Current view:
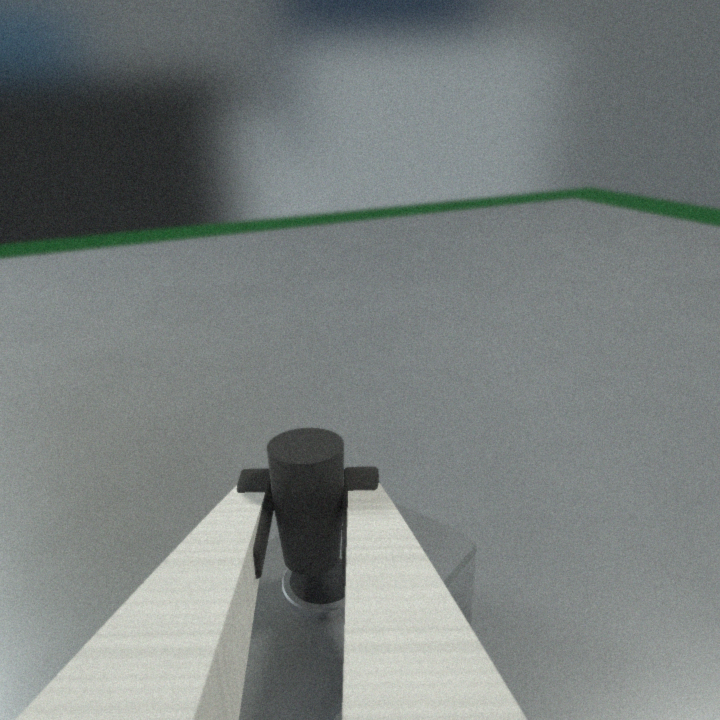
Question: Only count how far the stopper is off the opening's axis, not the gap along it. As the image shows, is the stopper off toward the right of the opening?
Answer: No
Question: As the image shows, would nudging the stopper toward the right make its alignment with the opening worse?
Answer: No
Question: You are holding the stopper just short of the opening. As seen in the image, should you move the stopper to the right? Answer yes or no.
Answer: Yes
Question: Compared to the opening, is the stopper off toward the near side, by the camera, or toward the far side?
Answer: Toward the near side, 1.3 mm.
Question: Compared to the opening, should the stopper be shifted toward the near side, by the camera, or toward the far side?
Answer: Toward the far side, 1.3 mm.
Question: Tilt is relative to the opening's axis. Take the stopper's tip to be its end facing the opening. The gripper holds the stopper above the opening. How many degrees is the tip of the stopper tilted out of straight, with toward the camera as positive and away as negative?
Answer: +4°
